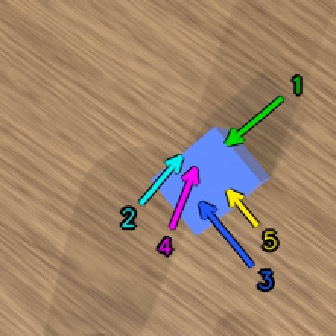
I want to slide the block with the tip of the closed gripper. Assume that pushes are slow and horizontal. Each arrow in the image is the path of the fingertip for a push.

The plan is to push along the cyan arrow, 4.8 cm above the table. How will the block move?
It slides, and turns clockwise by about 40° (seen from above).
